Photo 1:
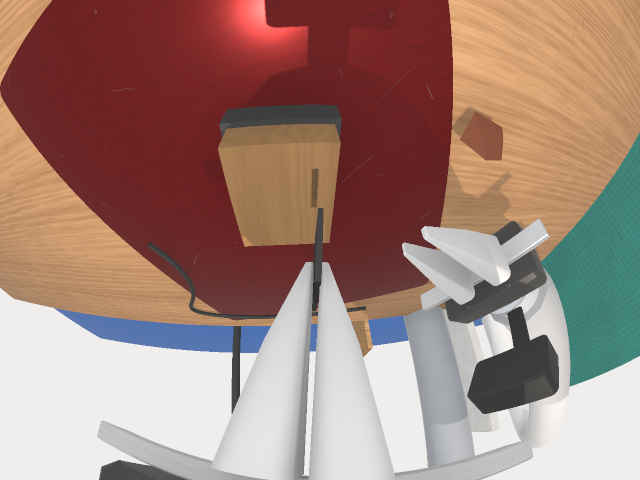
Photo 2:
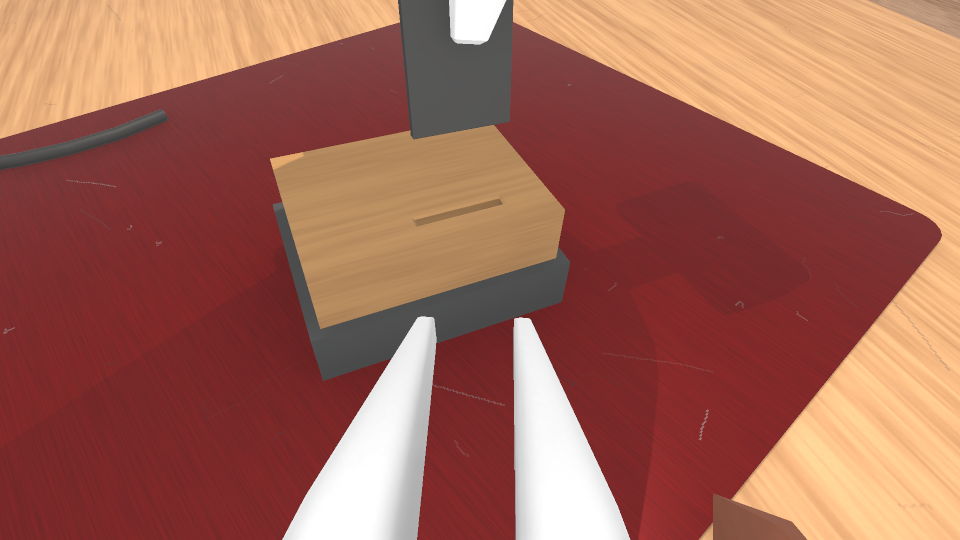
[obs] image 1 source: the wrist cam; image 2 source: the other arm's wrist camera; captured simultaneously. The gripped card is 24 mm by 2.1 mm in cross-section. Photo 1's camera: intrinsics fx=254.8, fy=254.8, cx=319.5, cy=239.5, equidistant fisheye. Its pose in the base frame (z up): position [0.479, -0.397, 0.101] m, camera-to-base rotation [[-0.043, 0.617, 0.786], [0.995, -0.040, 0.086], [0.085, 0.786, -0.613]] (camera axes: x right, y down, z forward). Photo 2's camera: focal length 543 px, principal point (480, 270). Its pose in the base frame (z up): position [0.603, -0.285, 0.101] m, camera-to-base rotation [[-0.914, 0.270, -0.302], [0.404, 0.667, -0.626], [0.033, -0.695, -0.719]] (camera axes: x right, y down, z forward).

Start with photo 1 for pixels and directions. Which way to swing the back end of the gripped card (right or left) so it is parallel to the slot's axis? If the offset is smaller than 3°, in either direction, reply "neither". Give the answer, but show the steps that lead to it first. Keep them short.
Leading end at (318, 228)
30 mm back along its center line: (315, 292)
If it were straight, that would be at (325, 293)
The difference has a component of 9.7 px left
At about 2.85 px/mm, that's 9.7 / 2.85 = 3.4 mm
Its back end leans asin(3.4 / 30) = 7° that way, so its leading end points right
Answer: Right

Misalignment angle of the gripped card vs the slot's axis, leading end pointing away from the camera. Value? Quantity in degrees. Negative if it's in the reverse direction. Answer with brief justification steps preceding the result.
Leading end at (318, 228)
30 mm back along its center line: (315, 292)
If it were straight, that would be at (325, 293)
The difference has a component of 0.8 px closer to the camera
At about 1.24 px/mm, that's 0.8 / 1.24 = 0.6 mm
Its back end leans asin(0.6 / 30) = 1° that way, so its leading end points farther from the camera
Answer: 1

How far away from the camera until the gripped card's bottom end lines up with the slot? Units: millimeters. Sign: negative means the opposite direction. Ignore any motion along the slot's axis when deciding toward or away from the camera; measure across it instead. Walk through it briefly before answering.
Photo 1: leading end at (318, 228), slot at (314, 190)
Photo 2: leading end at (461, 129), slot at (459, 210)
Let g be the gap along the axis, d the offset away from photo 1's camera, and s the offset to the right in photo 1
s ≈ 0.0 mm
In photo 1 it looks 16.0 mm out along the axis: 0.66 g + 0.76 d = 16.0
In photo 2 it looks 19.0 mm out along the axis: 0.77 g - 0.31 d - 0.56 s = 19.0
Solving: g = 24.6 mm, d = -0.3 mm
Answer: 0.3

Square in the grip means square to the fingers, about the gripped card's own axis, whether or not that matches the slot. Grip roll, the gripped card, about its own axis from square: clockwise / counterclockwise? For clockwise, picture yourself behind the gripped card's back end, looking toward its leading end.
Clockwise
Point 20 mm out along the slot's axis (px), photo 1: (317, 220)
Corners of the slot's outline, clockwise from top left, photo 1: (312, 169), (318, 169), (316, 208), (311, 208)
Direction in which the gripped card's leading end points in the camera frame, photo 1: [0.03, -0.78, 0.62]
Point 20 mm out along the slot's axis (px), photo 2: (460, 146)
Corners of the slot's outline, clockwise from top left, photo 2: (414, 218), (499, 196), (503, 202), (417, 224)
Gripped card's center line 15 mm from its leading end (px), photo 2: (459, 64)
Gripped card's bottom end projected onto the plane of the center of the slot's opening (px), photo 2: (460, 210)
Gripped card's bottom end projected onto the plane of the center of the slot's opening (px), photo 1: (314, 189)

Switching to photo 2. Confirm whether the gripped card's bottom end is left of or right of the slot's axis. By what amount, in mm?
Right, 0.2 mm
